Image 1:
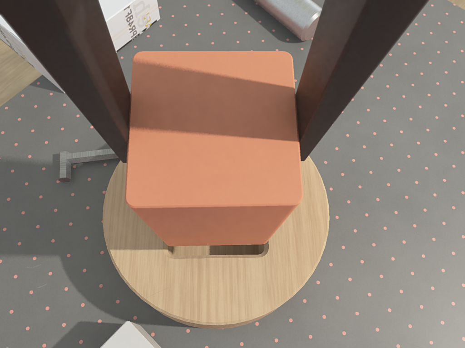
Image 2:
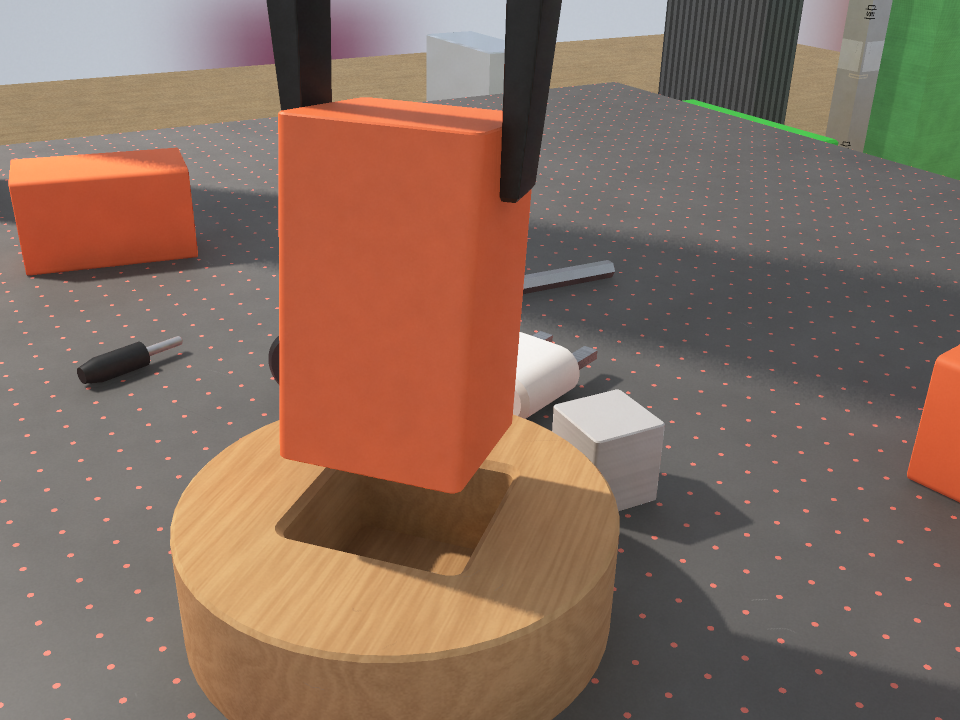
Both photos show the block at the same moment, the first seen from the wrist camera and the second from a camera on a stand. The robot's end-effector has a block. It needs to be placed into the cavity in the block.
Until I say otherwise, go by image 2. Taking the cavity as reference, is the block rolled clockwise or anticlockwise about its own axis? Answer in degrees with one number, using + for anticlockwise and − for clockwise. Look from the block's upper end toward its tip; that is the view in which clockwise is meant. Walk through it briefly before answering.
Across its tip, its midline runs from x=319, y=422 to x=489, y=455
Matched to the cavity, that would run from x=319, y=421 to x=488, y=456
So it's rolled about 0°
Answer: 0
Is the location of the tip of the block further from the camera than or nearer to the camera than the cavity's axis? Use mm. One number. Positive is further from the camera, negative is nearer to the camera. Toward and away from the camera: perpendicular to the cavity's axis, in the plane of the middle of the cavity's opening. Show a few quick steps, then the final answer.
Image 2: tip at x=402, y=438, cavity at x=403, y=498
Image 1: tip at x=216, y=195, cavity at x=216, y=207
Let g be the gap along the axis, d the offset away from image 2's camera, and s the offset to the right in image 2
s ≈ -0.1 mm
In image 2 it looks 15.5 mm out along the axis: 0.82 g + 0.57 d = 15.5
In image 1 it looks 5.9 mm out along the axis: 0.33 g - 0.87 d - 0.37 s = 5.9
Solving: g = 18.7 mm, d = 0.3 mm
Answer: 0.3
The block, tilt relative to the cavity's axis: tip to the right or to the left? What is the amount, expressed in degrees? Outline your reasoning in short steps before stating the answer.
Tip at x=402, y=438
50 mm back along its center line: x=409, y=251
If it were straight, that would be at x=398, y=258
The difference has a component of 11.3 px to the right
At about 4.16 px/mm, that's 11.3 / 4.16 = 2.7 mm
Its upper end leans asin(2.7 / 50) = 3° that way, so its tip points to the left
Answer: left, 3 degrees
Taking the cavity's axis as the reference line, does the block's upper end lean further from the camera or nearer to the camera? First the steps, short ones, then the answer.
If it were straight, the block would be seen about 59° from end-on
It's seen about 65° from end-on
Its upper end leans 65 - 59 = 6° further from the camera, so its tip points nearer to the camera
Answer: further
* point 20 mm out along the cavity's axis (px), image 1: x=216, y=193
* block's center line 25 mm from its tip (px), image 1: x=215, y=180
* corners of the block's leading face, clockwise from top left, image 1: x=167, y=149, x=263, y=148, x=268, y=244, x=164, y=246
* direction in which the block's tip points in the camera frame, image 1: [-0.04, 0.29, 0.96]
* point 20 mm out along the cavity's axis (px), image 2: x=402, y=434
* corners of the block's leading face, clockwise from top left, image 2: x=275, y=457, x=356, y=392, x=514, y=421, x=458, y=496
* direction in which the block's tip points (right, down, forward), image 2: [-0.07, 0.94, 0.34]
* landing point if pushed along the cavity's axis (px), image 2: x=403, y=498
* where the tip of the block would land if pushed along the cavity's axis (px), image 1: x=216, y=208
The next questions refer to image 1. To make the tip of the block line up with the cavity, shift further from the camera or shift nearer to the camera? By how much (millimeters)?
further, 0.2 mm
